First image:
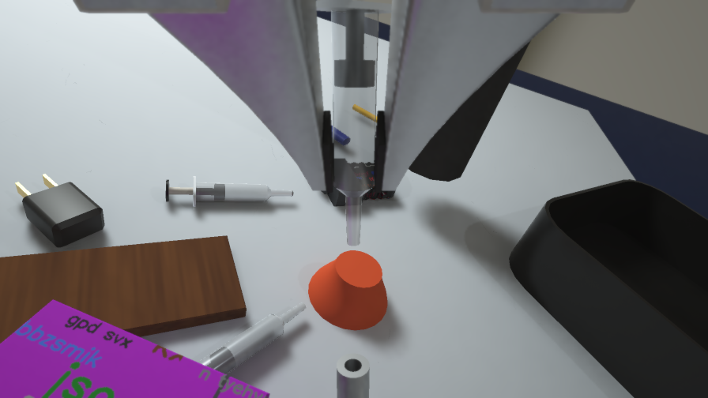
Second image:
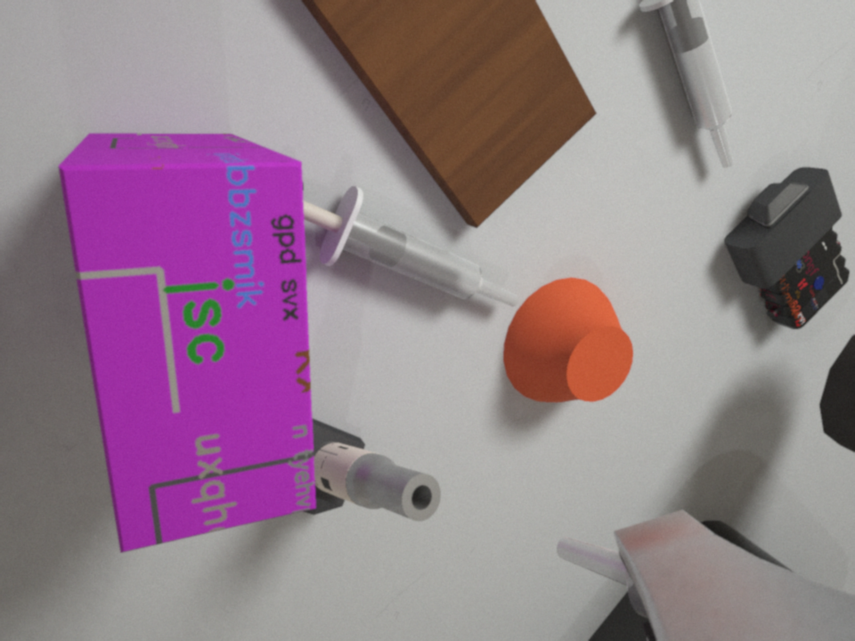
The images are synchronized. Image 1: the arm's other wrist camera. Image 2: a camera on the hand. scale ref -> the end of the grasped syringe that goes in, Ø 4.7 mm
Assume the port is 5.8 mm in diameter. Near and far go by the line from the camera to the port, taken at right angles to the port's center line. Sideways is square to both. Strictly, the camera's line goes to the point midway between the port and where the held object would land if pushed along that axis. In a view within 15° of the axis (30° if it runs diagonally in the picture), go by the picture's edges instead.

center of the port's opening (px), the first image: (353, 365)
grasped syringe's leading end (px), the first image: (353, 243)
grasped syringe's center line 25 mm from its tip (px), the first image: (354, 159)
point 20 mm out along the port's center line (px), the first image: (353, 314)
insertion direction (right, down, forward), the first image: [0.00, 0.93, 0.36]
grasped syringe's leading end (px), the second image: (564, 547)
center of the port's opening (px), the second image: (421, 497)
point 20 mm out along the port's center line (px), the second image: (475, 515)
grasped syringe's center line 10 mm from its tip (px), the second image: (609, 563)
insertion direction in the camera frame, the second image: [-0.57, 0.04, 0.82]
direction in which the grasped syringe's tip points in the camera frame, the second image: [-0.57, 0.03, 0.82]
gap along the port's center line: 45.2 mm
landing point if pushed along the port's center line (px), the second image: (420, 498)
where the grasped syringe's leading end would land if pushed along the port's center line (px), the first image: (353, 366)
